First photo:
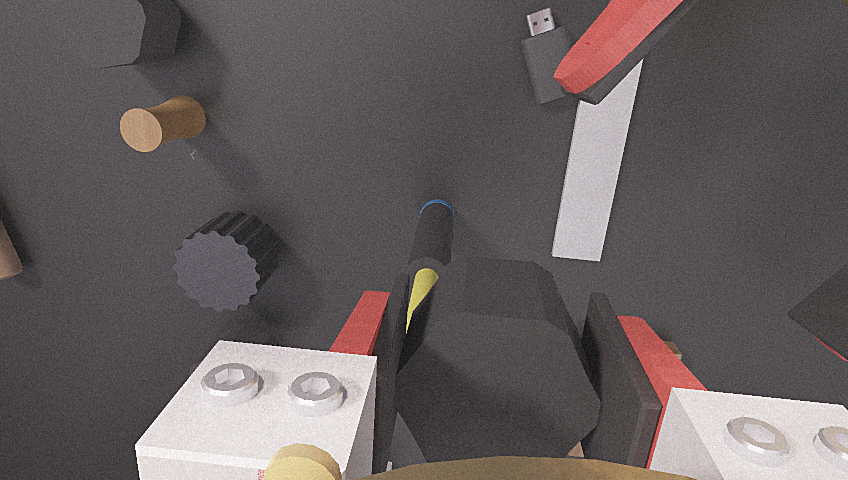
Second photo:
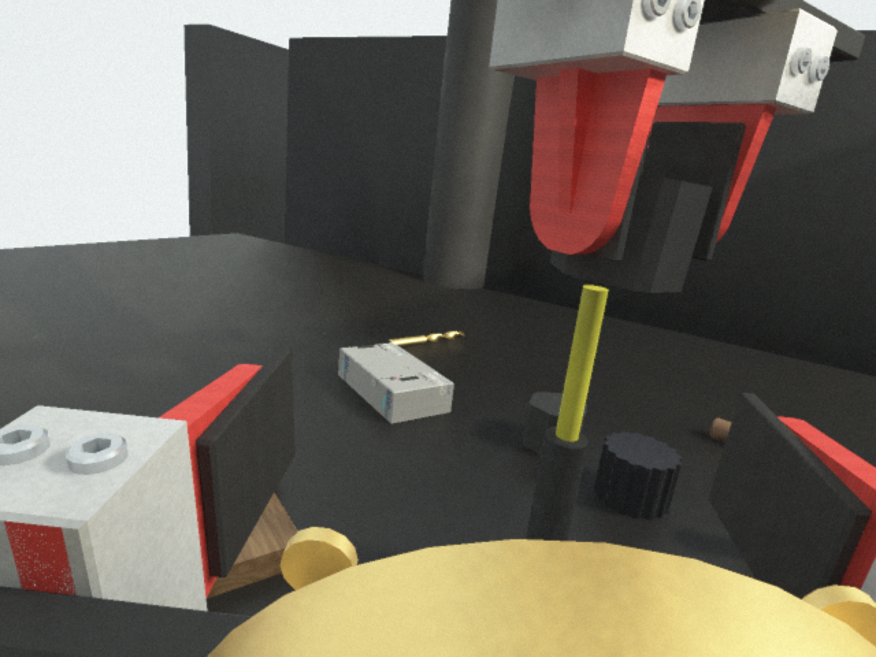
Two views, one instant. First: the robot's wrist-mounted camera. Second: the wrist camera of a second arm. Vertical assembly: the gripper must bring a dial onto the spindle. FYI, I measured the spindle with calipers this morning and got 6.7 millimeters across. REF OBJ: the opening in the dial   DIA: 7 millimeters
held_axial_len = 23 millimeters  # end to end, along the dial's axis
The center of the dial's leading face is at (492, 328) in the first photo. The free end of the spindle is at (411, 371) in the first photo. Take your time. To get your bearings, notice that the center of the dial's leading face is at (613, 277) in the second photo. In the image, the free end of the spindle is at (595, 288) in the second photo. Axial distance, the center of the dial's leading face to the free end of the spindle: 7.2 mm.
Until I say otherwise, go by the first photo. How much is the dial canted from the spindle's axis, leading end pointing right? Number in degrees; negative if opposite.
1.9
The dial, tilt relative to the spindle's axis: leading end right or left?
Right
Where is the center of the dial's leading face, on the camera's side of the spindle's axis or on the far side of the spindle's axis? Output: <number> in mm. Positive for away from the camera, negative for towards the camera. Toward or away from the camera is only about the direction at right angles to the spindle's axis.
-15.6
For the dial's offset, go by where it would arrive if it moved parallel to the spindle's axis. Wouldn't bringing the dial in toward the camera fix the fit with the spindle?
No
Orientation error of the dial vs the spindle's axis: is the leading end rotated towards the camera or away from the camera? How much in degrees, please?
2.1° away
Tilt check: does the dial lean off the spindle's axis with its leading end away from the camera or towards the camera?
Away
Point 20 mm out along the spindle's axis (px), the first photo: (399, 438)
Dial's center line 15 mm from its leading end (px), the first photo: (493, 372)
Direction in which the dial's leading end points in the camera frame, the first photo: [0.11, -0.32, 0.94]
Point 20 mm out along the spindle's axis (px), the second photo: (610, 214)
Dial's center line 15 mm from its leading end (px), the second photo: (630, 211)
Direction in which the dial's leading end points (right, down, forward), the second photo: [-0.15, 0.94, 0.30]
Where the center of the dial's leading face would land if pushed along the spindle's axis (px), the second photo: (607, 306)
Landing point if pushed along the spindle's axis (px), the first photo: (491, 309)
